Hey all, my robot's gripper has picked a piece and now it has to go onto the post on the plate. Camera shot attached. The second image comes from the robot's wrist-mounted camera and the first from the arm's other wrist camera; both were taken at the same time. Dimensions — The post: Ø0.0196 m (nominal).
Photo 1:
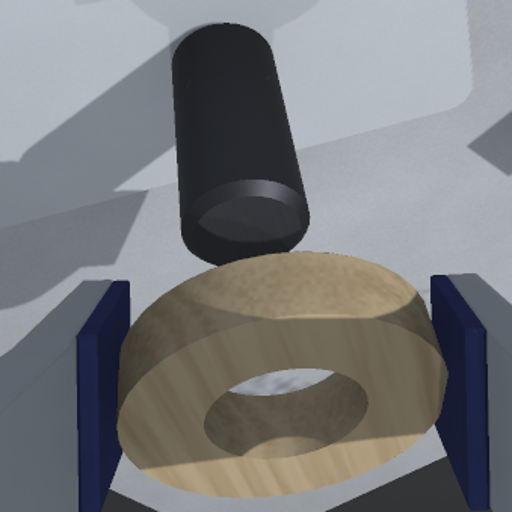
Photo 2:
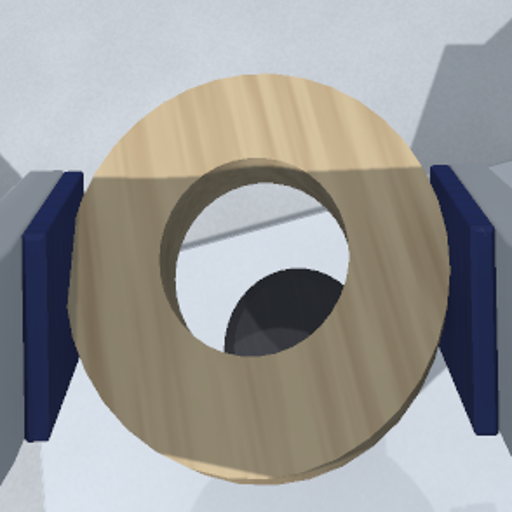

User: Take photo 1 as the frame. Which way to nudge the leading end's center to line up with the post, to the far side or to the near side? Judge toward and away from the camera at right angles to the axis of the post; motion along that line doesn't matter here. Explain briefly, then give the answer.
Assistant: Leading end at (277, 352), post at (247, 234)
Gap along the axis ≈ 16.7 mm
Pushed straight on, it lands at (261, 254)
Its miss has a component of 21.9 px to the far side
Scale that way ≈ 4.31 px/mm
Offset = 21.9 / 4.31 = 5.1 mm
Answer: near side

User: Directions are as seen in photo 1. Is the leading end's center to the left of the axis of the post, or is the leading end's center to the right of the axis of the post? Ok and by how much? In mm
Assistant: 1.7 mm right
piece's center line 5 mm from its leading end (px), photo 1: (282, 387)
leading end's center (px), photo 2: (263, 271)
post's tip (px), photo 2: (296, 344)
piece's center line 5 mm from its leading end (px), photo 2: (257, 260)
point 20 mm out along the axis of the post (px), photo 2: (278, 309)
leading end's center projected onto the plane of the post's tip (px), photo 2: (279, 304)
